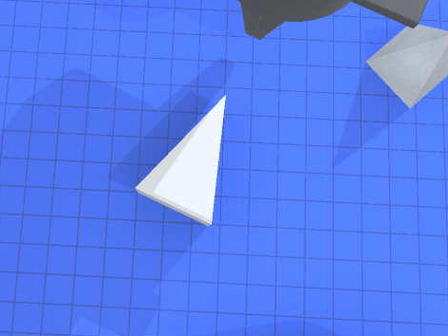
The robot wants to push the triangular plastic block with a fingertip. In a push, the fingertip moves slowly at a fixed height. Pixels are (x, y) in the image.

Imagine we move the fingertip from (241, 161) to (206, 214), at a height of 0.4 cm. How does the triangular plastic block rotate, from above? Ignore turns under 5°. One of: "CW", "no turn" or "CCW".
CW

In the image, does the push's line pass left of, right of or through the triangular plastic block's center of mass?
Right of it

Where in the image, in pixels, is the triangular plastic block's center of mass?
(190, 171)

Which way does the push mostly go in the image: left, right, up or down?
down
